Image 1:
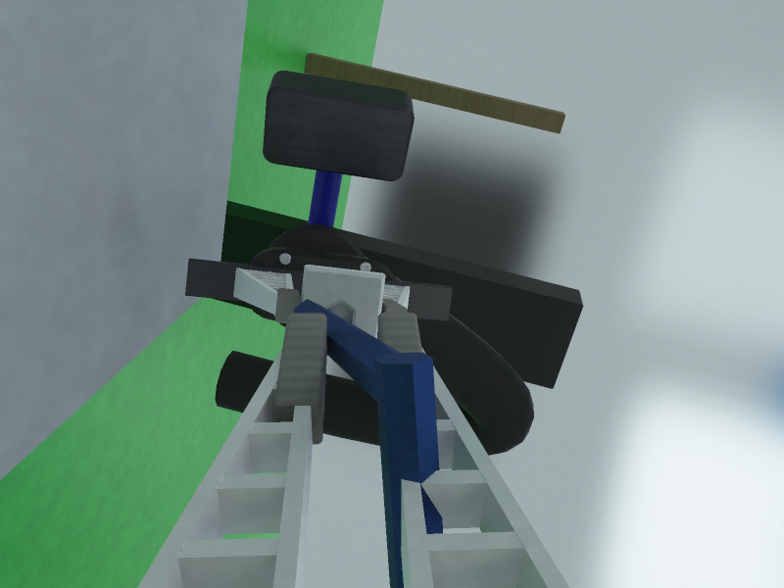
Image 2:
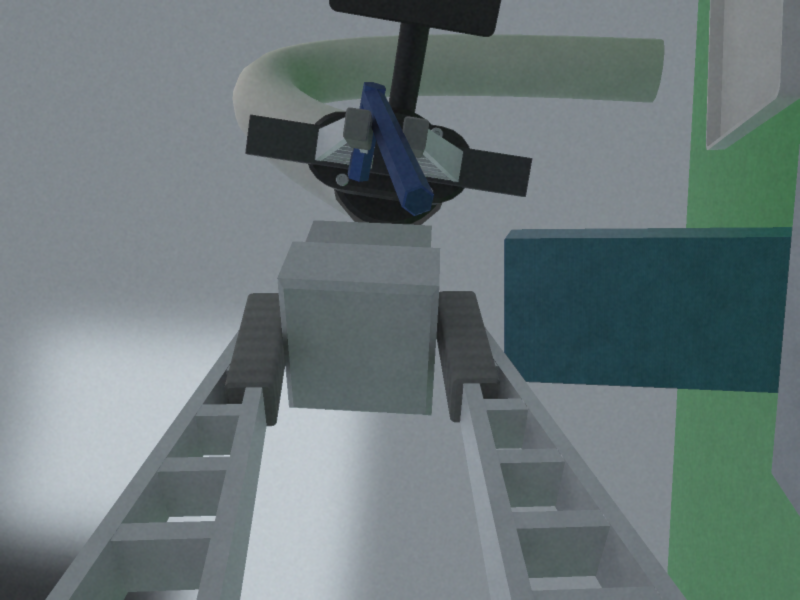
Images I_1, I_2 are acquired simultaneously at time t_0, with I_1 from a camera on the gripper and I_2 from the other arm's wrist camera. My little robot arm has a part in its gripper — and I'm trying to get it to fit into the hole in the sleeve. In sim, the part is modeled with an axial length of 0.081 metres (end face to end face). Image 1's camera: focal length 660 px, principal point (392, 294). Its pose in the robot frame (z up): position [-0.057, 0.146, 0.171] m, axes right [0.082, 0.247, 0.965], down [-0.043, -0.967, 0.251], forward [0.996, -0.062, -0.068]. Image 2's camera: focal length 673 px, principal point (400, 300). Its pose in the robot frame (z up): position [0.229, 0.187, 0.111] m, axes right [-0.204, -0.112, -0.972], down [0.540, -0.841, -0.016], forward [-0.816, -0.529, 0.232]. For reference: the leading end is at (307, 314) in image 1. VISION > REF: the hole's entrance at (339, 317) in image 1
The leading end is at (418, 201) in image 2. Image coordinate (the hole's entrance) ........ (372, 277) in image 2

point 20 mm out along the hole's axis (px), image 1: (338, 326)
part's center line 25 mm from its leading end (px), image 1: (327, 329)
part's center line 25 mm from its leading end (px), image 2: (399, 159)
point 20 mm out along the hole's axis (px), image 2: (381, 229)
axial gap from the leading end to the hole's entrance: 2.81 cm
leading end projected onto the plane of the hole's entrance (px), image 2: (412, 264)
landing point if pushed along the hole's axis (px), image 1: (314, 303)
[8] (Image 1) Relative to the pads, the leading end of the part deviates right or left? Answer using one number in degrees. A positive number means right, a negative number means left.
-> -12.8
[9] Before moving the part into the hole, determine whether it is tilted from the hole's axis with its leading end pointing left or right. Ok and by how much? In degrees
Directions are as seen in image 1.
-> 12.8 degrees left
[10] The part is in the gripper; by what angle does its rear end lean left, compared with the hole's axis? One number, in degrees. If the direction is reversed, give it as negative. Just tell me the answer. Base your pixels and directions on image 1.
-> -12.8
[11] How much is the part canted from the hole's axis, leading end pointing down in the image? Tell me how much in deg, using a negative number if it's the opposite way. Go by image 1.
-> -0.8
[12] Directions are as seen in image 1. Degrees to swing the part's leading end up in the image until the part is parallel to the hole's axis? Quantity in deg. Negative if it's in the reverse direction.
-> -0.8
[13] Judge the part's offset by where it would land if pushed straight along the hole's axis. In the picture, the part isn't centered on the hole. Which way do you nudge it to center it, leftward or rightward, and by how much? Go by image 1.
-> Rightward, 7.0 mm
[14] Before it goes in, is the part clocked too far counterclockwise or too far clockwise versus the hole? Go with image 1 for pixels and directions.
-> counterclockwise
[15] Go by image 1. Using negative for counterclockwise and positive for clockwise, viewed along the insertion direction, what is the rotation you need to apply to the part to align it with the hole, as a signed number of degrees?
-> +10.8°
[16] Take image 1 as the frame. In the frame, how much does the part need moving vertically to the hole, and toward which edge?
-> 4.0 mm, toward the bottom edge
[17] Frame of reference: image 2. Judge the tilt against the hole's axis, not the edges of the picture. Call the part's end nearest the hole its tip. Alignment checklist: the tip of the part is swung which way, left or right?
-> right
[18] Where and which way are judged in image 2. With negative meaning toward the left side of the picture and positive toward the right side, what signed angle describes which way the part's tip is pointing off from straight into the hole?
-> +12.8°
